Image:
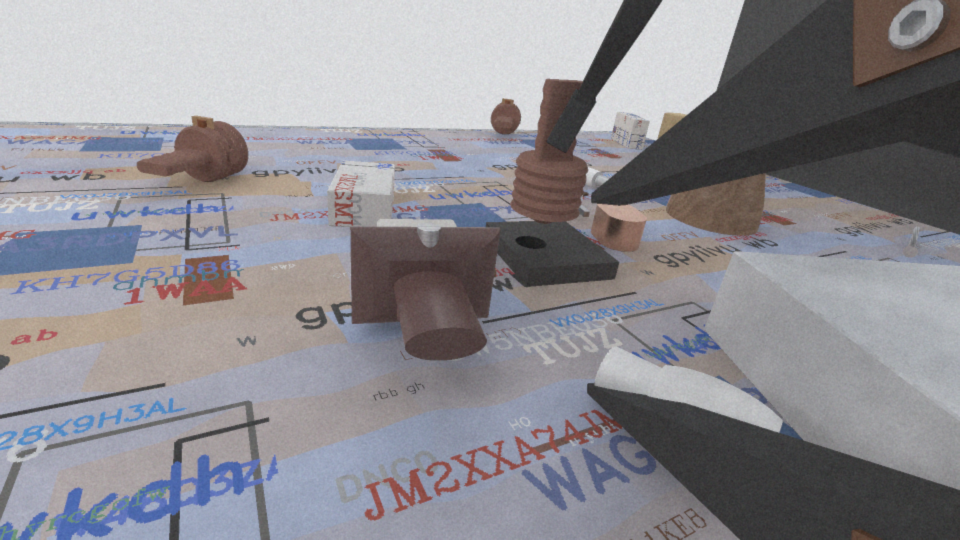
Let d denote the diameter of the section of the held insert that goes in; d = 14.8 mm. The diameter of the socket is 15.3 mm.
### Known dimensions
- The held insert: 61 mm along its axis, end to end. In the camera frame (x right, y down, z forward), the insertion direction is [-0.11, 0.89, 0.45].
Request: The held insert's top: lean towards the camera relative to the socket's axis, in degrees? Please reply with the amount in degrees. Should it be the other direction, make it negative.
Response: 2
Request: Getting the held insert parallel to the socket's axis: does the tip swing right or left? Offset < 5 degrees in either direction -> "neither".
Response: neither
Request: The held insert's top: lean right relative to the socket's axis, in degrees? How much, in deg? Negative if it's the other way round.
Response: -1
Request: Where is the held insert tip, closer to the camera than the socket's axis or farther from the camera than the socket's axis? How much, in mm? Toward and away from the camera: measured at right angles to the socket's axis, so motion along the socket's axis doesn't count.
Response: 0 mm
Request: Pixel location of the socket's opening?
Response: (530,242)
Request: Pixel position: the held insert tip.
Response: (542,219)
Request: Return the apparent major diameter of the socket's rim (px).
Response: 32 px
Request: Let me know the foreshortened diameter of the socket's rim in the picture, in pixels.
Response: 12 px
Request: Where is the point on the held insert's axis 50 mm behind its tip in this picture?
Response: (561,109)
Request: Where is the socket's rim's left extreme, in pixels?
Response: (515,239)
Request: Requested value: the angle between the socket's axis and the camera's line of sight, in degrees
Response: 68 degrees
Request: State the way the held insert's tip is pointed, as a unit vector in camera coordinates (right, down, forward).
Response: [-0.09, 0.87, 0.48]
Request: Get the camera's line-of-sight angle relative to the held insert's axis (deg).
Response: 68 degrees
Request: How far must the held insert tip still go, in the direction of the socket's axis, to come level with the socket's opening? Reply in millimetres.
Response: 12 mm
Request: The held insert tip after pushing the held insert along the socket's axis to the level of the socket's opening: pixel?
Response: (538,243)
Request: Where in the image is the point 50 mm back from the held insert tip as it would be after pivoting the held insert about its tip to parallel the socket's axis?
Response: (562,108)
